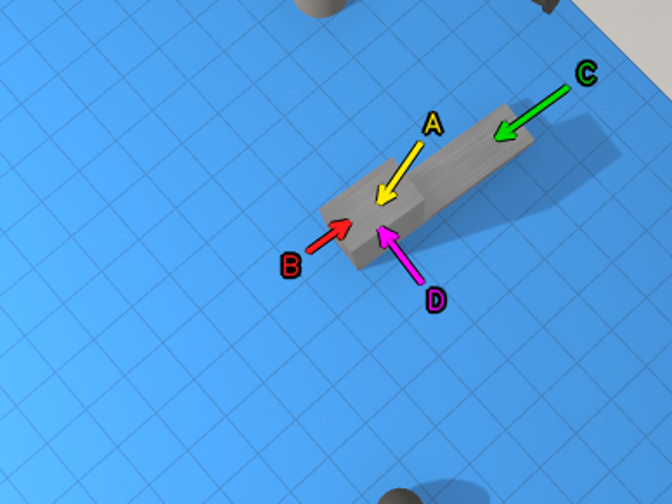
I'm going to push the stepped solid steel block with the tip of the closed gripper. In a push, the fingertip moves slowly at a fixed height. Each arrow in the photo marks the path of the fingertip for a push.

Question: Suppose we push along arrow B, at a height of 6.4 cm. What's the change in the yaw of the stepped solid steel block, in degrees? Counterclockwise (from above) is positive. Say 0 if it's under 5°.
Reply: 0
